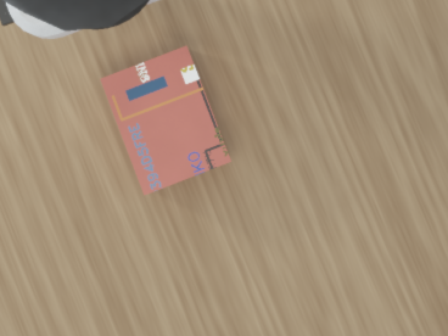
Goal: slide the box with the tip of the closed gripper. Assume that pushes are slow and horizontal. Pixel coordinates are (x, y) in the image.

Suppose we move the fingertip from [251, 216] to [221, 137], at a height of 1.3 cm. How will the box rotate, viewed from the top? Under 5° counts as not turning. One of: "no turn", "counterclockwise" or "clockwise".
counterclockwise
